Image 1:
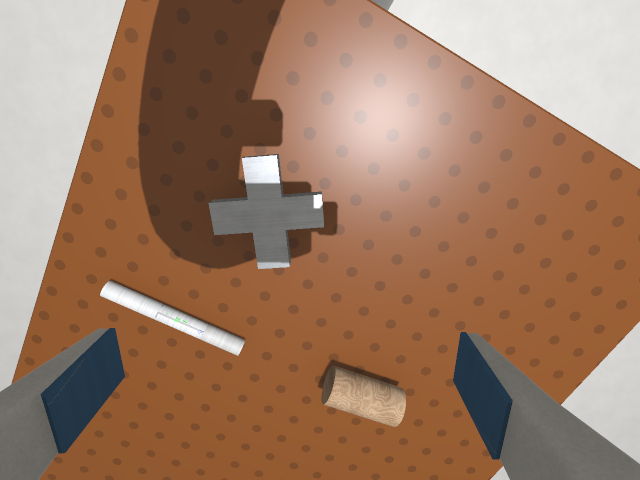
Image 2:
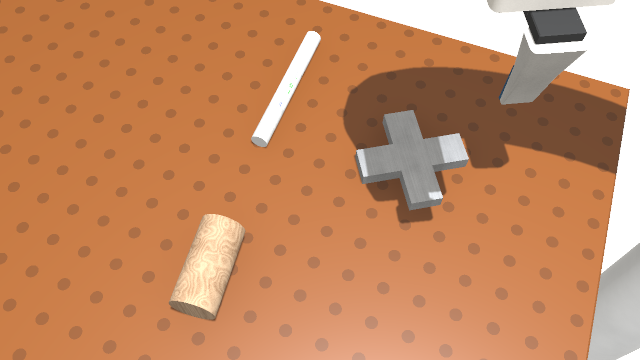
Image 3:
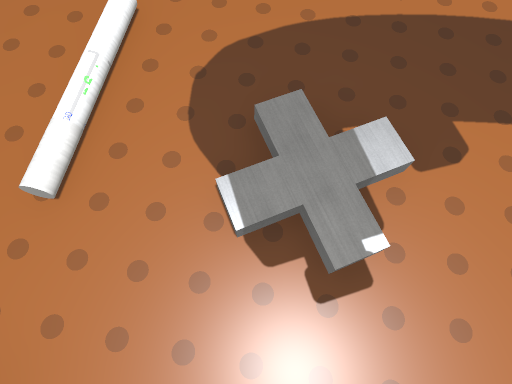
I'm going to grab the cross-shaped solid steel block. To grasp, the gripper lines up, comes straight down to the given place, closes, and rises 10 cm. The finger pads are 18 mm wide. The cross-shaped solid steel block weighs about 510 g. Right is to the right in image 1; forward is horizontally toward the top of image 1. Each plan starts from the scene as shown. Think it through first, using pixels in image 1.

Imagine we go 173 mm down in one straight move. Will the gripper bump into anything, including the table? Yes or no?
Path of the gripper's tip: [288, 354] to [309, 214]
Height above the table: 215 mm to 42 mm
Nothing is in the way.
Answer: No

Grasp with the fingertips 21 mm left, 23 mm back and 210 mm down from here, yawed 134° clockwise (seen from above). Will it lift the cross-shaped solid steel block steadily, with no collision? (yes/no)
Open fingertips: [251, 266] and [328, 189]
Their height above the table: 5 mm
Way in: clear.
The fingers overlap it by 9 mm from their tips.
Width at the pads: 88 mm
Once gripped, the pads press on it head-on.
Weight: about 510 g
Center of mass: [268, 213], 23 mm horizontally from the middle of where it's gripped
The pads can hold that.
Answer: yes

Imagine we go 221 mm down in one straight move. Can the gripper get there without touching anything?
Path of the gripper's tip: [288, 354] to [311, 200]
Height above the table: 215 mm to -6 mm
After 202 mm, a finger hits the cross-shaped solid steel block at [250, 199].
Answer: No.
